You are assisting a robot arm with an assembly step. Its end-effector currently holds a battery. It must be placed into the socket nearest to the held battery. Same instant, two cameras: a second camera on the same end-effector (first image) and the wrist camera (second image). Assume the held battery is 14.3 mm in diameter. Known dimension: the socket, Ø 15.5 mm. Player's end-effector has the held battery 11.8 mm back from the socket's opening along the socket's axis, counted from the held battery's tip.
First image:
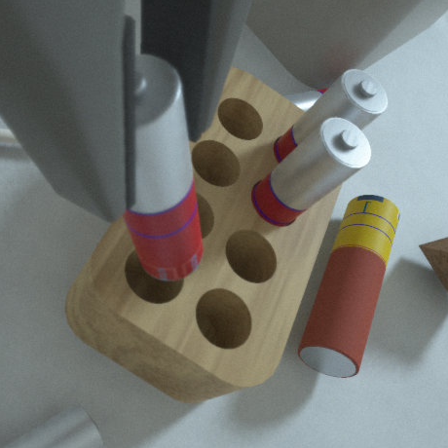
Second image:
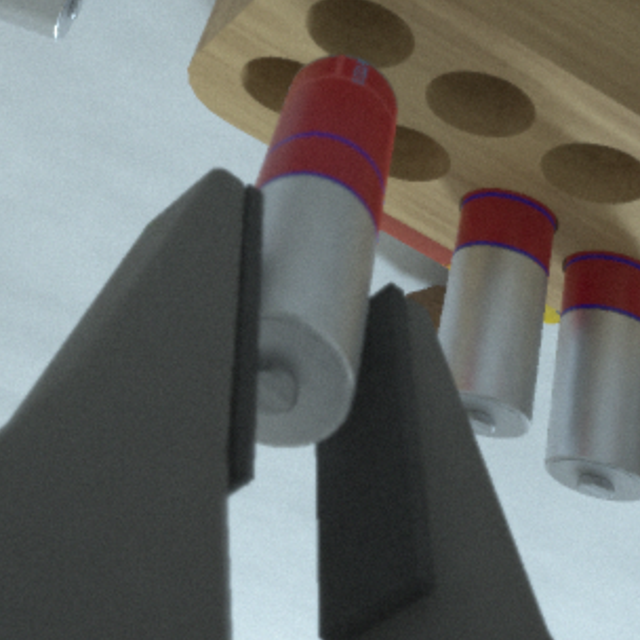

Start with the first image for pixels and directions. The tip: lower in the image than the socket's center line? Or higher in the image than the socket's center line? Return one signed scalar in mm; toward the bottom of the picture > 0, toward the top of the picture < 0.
-0.5
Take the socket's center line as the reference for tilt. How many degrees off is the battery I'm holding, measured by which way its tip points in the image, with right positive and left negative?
29°
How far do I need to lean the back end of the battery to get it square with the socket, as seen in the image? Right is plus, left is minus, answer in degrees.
29°
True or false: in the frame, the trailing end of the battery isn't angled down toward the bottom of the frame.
True
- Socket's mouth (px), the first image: (154, 273)
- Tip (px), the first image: (171, 252)
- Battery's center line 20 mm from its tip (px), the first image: (158, 204)
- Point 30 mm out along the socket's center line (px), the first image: (209, 219)
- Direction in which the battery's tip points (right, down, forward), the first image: [0.17, 0.46, 0.87]
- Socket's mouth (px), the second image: (359, 33)
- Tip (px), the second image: (342, 104)
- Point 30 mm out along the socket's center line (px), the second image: (301, 233)
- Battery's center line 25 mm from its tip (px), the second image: (314, 215)
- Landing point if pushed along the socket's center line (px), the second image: (363, 31)
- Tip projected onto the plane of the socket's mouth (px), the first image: (152, 271)
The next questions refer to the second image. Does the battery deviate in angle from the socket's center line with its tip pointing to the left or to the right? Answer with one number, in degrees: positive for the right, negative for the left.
-1
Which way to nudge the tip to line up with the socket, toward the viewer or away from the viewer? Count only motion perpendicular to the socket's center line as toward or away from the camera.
Away
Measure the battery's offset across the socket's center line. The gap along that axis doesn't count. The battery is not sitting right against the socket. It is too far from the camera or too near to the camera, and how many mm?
Too near to the camera, by 0.6 mm.
